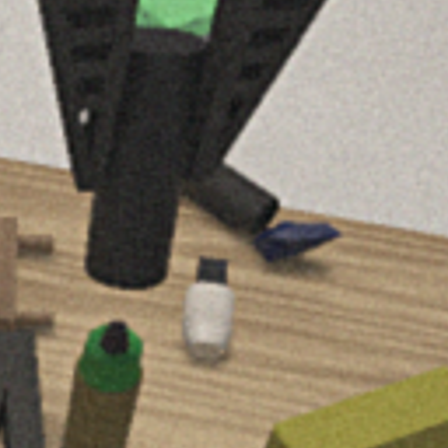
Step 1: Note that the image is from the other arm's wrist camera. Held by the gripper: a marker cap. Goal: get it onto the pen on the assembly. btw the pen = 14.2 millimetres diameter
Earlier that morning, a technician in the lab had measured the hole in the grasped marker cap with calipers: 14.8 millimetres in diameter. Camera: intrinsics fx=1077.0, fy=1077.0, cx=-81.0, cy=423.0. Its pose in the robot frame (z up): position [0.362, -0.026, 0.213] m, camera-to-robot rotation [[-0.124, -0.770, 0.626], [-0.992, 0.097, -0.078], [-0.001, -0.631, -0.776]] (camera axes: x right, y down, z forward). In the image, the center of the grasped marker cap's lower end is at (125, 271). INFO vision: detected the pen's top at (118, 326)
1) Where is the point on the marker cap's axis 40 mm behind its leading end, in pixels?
(154, 73)
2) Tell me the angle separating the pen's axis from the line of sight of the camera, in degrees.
45°
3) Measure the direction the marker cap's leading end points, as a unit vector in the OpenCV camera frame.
[-0.02, 0.81, 0.59]
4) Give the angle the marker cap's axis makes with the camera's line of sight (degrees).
63°
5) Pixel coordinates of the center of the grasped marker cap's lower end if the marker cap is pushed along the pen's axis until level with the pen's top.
(111, 339)
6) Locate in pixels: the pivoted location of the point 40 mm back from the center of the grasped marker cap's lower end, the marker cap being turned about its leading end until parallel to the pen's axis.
(159, 99)
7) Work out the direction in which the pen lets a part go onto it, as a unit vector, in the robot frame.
[0.00, 0.00, -1.00]
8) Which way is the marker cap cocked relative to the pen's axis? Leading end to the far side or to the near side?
near side
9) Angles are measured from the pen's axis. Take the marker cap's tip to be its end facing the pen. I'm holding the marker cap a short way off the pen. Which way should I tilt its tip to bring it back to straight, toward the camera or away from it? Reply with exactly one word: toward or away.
away
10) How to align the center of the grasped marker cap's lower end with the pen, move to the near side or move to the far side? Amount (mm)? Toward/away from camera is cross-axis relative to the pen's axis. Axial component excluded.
far side, 4.1 mm
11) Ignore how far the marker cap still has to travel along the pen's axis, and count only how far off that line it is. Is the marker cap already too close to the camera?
Yes
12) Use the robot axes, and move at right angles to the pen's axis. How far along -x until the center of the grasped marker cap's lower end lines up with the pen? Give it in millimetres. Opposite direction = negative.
-3.6
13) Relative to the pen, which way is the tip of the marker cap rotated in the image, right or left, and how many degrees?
Right, 3 degrees
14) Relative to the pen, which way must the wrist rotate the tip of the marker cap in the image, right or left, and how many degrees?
Left, 3 degrees
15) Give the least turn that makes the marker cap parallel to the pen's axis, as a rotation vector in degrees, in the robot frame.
[-3, -15, 0]
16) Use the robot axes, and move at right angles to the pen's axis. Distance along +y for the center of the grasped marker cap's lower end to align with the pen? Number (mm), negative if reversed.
-2.2
